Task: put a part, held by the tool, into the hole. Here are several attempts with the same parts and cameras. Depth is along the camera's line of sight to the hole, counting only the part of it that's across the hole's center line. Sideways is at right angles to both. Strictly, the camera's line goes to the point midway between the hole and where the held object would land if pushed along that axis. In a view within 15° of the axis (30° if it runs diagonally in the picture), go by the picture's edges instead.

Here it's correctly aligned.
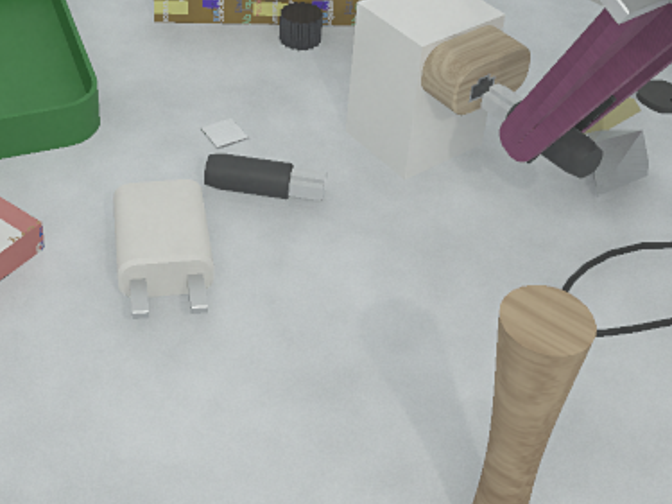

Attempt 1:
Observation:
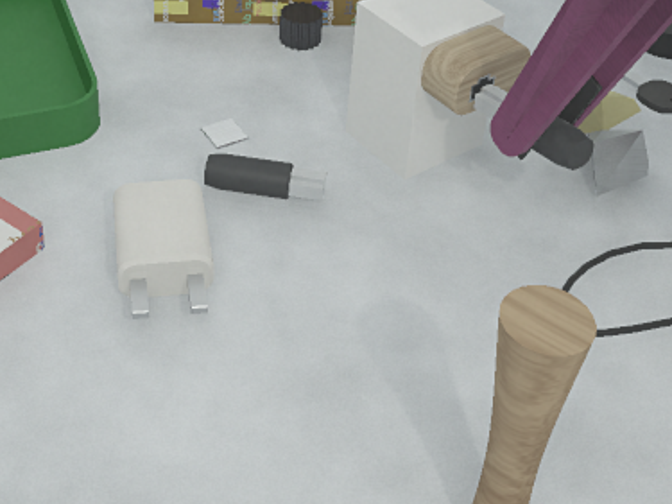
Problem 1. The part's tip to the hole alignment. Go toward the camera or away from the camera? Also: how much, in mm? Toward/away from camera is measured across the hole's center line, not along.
Away, 1 mm

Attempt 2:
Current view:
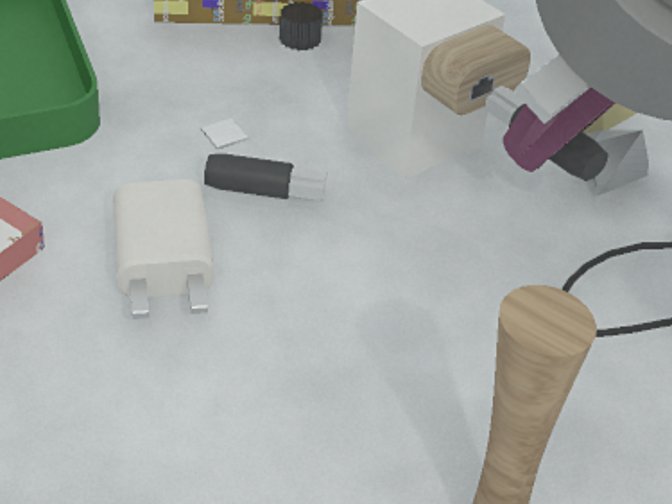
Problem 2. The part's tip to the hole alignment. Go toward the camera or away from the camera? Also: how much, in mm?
0 mm

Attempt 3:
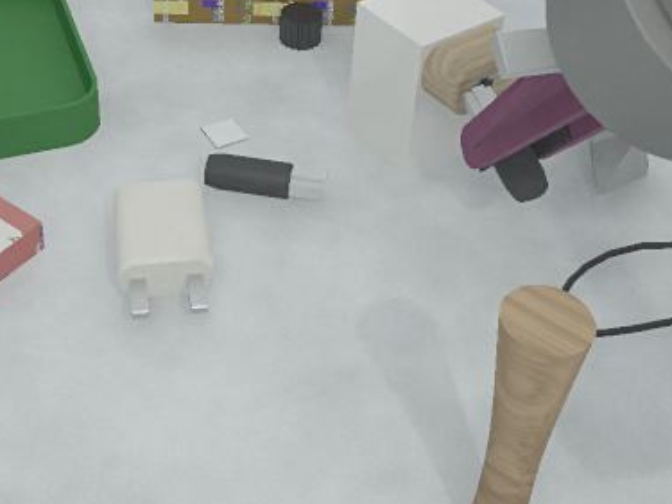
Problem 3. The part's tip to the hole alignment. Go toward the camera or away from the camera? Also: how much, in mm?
Away, 4 mm

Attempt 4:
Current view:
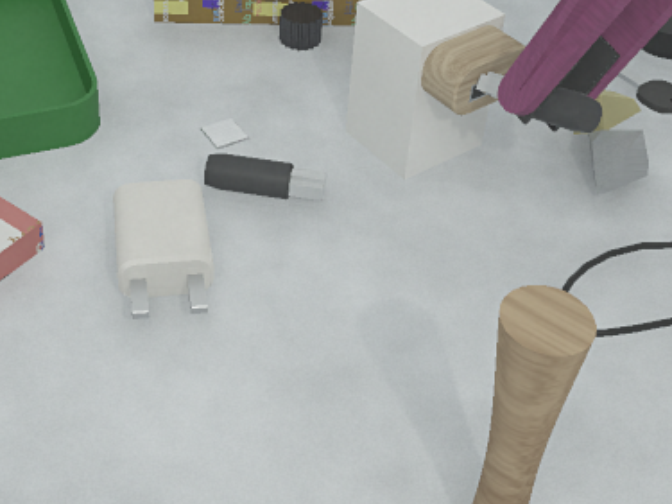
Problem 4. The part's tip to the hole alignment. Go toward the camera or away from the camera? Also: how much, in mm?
Away, 3 mm

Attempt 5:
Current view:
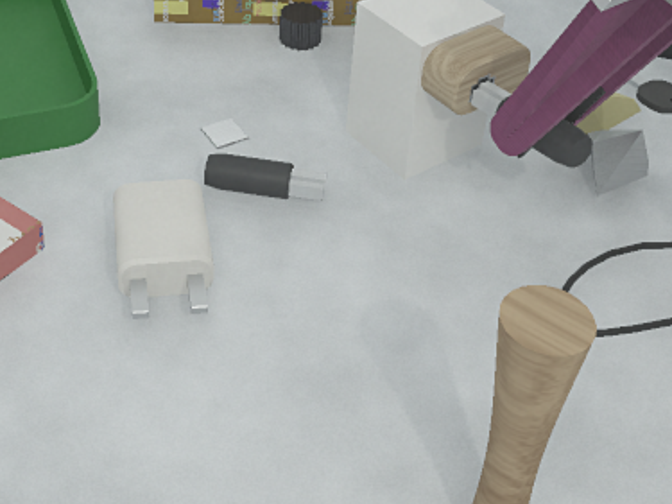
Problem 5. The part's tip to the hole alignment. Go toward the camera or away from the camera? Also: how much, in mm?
0 mm

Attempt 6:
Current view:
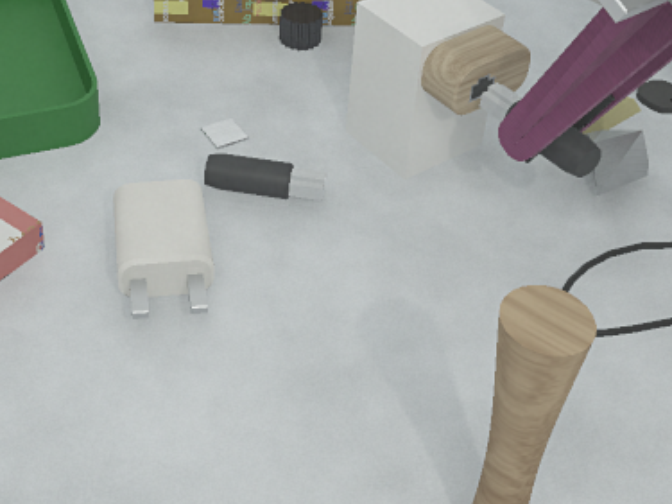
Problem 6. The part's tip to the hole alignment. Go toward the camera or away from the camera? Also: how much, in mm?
0 mm

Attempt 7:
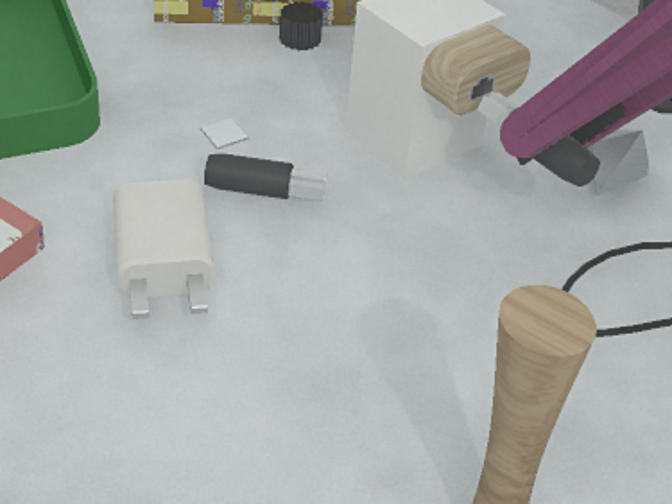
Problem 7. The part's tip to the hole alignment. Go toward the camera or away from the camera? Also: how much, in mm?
Away, 2 mm
